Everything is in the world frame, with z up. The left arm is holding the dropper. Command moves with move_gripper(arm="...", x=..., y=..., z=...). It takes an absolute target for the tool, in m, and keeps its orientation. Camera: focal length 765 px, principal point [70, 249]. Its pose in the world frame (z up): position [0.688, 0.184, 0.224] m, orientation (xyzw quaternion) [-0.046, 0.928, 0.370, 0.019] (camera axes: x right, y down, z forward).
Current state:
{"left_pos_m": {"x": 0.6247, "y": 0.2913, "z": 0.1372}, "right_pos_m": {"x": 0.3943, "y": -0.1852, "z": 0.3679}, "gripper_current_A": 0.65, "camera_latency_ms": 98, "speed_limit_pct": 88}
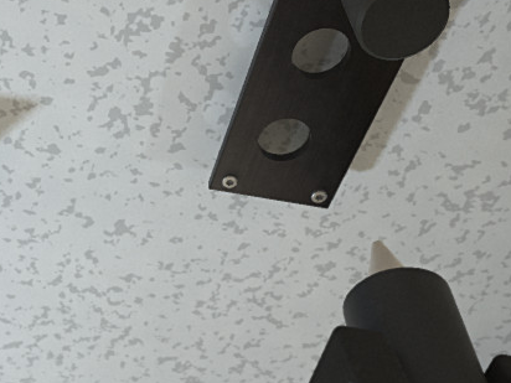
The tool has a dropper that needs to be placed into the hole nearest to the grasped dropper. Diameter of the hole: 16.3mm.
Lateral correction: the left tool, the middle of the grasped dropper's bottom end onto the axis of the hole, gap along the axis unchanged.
move_gripper(arm="left", x=0.6225, y=0.2920, z=0.1372)

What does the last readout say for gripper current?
0.65 A

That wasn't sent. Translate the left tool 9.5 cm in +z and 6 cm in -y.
move_gripper(arm="left", x=0.6247, y=0.2313, z=0.2322)
